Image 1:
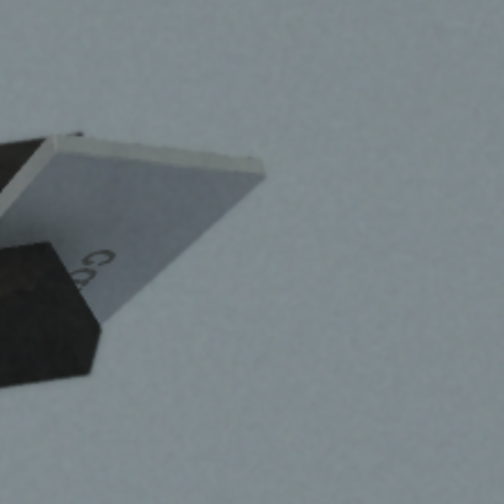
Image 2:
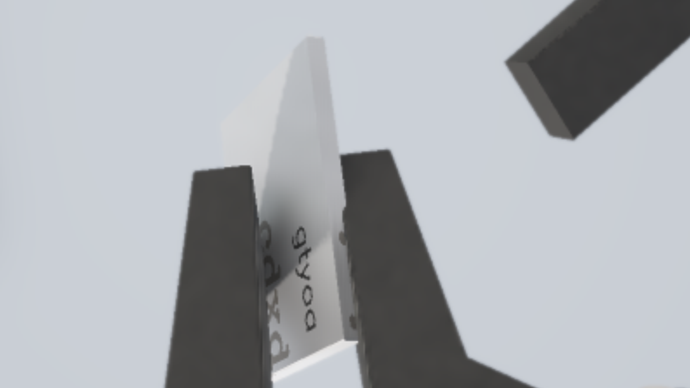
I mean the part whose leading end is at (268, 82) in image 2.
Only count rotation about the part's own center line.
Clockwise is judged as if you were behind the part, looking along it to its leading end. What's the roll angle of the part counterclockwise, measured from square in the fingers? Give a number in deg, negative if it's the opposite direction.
-28
